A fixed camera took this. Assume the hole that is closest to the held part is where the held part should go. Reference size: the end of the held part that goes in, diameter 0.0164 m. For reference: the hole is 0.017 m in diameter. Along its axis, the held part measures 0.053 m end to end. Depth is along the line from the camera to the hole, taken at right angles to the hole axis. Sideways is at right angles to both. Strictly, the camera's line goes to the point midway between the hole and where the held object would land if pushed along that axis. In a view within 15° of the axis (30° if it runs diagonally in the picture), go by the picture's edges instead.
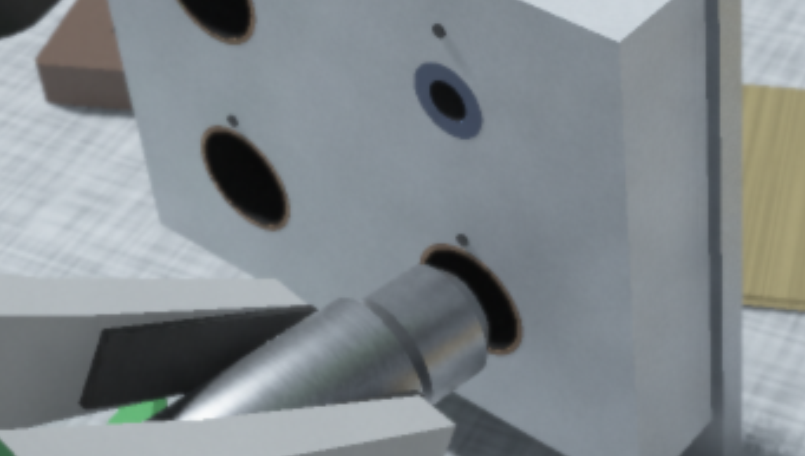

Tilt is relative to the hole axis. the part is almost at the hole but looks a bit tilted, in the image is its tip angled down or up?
its tip is angled down.

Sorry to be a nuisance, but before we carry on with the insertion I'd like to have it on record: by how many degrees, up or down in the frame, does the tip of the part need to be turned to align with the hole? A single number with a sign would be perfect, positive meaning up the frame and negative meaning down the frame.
+8°

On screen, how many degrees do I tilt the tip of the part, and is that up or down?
8°, up

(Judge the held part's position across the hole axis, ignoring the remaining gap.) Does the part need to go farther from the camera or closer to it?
Farther from the camera, by 10 mm.

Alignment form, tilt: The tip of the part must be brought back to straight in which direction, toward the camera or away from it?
The tip must be brought back 4° away from the camera.
